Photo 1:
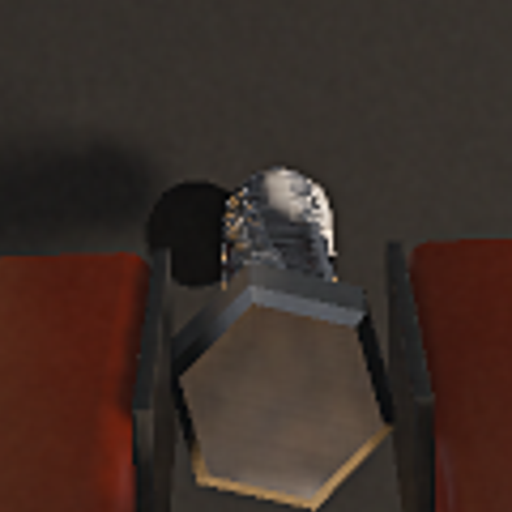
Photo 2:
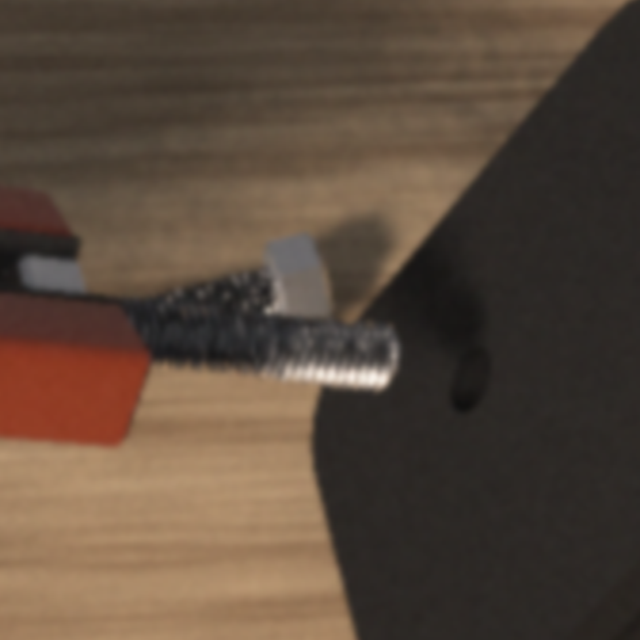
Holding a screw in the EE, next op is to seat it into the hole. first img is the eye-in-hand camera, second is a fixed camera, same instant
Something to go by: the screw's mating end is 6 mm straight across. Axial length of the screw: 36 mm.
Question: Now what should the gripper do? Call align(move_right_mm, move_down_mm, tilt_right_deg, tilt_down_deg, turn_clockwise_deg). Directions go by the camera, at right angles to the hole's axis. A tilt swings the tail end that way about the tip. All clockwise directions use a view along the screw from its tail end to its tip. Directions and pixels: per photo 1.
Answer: align(-5.1, 1.3, -1, -12, 0)
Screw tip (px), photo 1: (277, 218)
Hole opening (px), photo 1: (196, 234)
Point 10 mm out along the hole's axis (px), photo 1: (188, 240)
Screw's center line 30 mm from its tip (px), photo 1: (280, 366)
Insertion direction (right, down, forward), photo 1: [-0.06, 0.08, 0.99]
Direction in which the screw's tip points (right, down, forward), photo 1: [-0.09, -0.12, 0.99]
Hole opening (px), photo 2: (470, 379)
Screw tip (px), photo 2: (383, 357)
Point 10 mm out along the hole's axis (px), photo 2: (383, 350)
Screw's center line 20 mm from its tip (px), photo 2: (178, 336)
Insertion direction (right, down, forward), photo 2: [0.71, 0.37, 0.60]
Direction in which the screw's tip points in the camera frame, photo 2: [0.79, 0.18, 0.59]
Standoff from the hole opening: 13 mm
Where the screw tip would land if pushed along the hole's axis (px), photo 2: (497, 396)
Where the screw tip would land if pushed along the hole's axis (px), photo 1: (280, 211)
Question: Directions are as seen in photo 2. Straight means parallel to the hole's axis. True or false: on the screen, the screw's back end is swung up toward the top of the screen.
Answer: False
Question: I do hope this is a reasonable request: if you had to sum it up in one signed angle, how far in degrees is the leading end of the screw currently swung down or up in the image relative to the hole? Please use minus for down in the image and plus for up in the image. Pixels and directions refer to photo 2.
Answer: +11.2°
